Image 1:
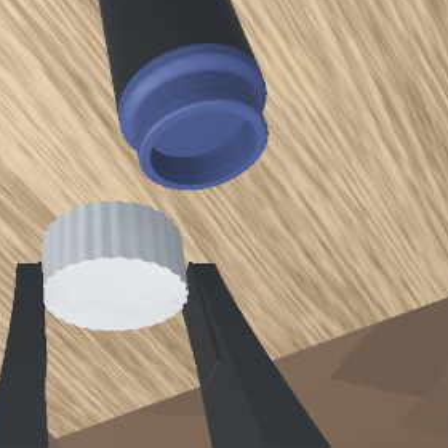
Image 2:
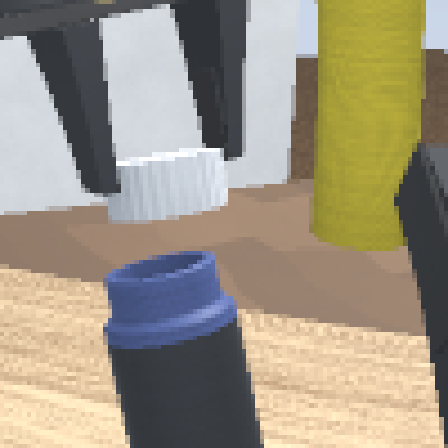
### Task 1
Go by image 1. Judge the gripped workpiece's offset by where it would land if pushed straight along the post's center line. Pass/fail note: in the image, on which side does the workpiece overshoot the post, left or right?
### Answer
Left
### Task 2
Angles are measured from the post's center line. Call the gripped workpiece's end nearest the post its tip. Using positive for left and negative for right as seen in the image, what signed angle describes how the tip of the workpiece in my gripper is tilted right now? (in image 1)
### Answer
-4°
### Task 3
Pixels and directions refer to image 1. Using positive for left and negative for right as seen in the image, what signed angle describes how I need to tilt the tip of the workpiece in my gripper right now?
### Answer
4°
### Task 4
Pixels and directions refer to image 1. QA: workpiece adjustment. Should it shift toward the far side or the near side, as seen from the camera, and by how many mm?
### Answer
Near side, 17 mm
